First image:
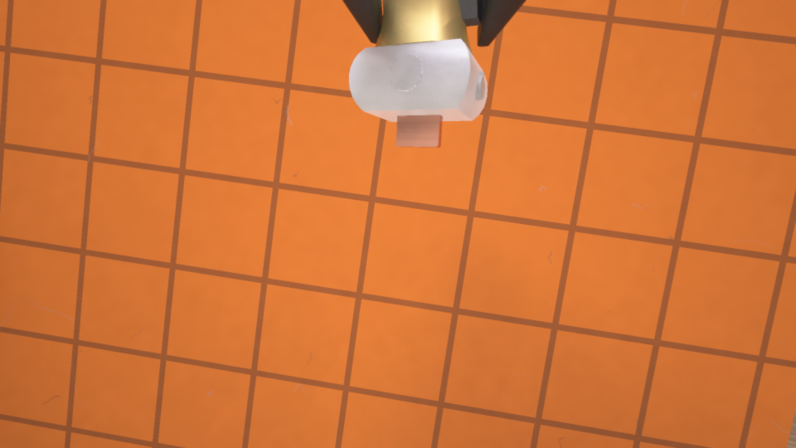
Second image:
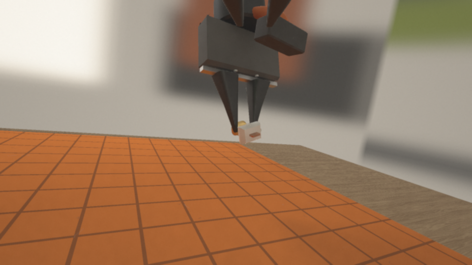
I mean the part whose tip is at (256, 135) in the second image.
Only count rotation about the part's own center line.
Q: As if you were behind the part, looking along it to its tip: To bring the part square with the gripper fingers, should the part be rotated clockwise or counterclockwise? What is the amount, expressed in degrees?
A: 19.0° counterclockwise

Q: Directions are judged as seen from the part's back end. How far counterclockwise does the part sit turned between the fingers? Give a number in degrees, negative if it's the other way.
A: -19.0
